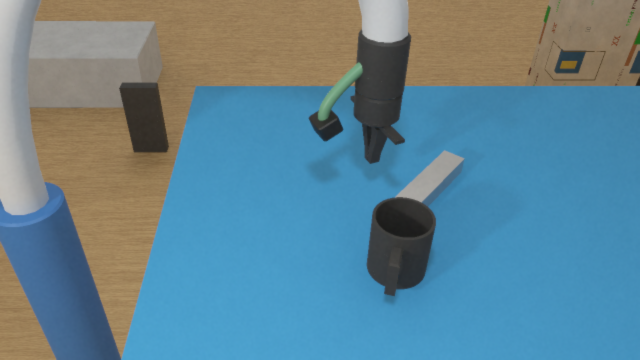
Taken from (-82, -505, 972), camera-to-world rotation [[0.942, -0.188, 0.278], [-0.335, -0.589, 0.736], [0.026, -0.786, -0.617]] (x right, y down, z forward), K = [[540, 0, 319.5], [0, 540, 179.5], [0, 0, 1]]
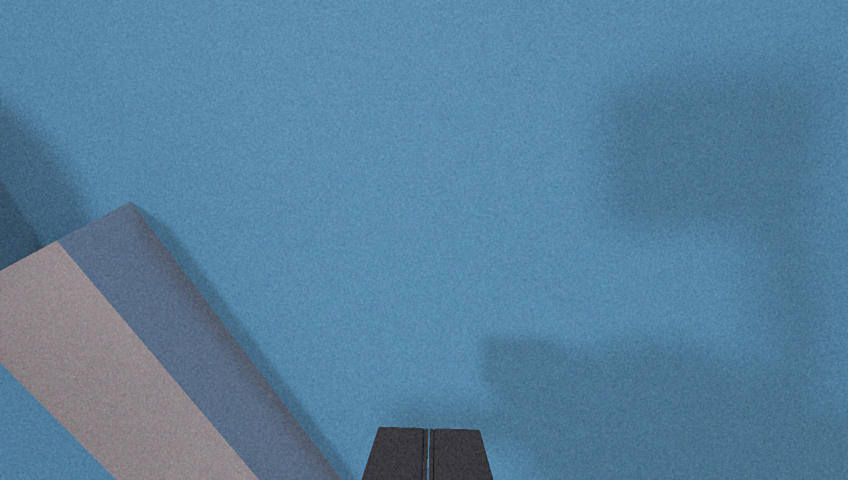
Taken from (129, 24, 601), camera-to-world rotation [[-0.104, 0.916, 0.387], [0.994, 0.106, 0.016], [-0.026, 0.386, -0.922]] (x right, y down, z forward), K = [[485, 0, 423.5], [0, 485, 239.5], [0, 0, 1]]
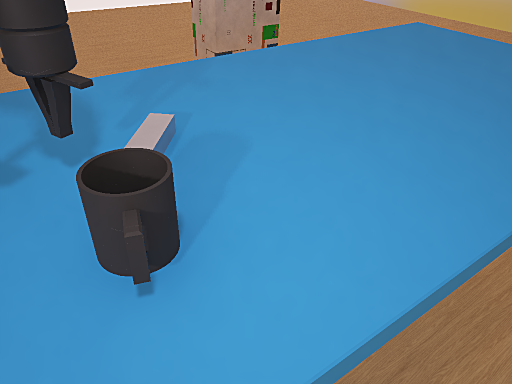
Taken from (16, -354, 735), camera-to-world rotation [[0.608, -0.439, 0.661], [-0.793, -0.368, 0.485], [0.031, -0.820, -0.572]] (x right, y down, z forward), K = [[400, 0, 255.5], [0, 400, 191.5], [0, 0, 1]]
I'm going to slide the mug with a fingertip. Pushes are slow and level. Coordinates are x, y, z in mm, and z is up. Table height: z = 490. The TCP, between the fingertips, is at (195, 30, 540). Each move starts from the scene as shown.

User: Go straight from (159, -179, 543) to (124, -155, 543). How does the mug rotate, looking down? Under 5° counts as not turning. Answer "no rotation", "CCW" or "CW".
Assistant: CW

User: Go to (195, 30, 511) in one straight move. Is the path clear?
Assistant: Yes.

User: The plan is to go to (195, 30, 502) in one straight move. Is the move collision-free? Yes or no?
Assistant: Yes

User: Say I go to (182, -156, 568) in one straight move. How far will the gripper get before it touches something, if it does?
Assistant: About 108 mm

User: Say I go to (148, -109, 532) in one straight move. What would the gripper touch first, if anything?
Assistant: The mug

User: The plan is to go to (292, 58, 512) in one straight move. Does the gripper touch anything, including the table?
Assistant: No
